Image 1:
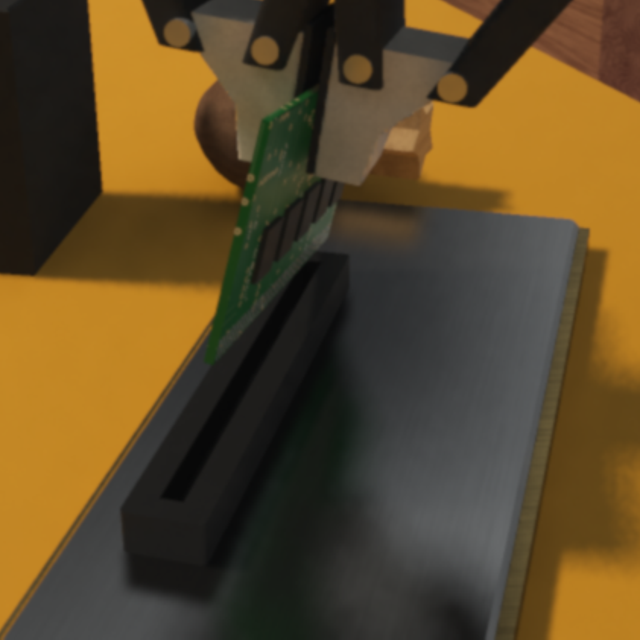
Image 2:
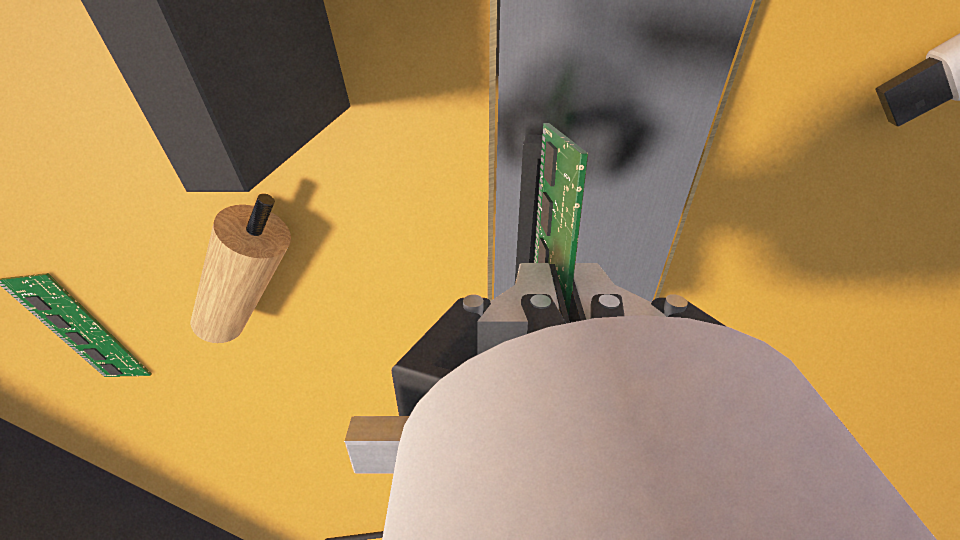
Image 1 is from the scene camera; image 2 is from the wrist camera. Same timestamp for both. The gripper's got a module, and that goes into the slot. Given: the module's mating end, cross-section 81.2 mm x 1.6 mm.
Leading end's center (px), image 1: (274, 291)
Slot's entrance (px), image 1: (252, 362)
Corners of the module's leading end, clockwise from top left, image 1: (317, 238), (325, 240), (216, 362), (206, 359)
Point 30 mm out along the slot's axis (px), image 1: (247, 201)
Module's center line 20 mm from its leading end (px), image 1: (301, 185)
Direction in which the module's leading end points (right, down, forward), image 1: [-0.21, 0.93, 0.29]
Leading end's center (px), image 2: (537, 251)
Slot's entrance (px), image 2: (533, 267)
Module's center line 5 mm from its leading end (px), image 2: (540, 258)
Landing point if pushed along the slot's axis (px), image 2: (538, 238)
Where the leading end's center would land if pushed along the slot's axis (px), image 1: (275, 328)
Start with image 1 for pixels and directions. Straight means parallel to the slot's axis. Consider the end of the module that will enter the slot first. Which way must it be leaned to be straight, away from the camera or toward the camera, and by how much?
Away from the camera, 7°
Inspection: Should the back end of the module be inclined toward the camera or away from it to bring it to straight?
The back end should be inclined 7° toward the camera.
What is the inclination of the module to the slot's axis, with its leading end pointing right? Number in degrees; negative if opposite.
-15
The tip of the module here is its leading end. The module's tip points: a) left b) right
a
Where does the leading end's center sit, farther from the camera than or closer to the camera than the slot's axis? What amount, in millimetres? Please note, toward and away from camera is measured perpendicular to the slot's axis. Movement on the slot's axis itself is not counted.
Farther, 12.0 mm
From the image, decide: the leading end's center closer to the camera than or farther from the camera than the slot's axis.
Farther
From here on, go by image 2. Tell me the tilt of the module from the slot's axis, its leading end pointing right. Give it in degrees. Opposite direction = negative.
-12
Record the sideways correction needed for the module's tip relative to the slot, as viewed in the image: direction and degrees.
Right, 12°
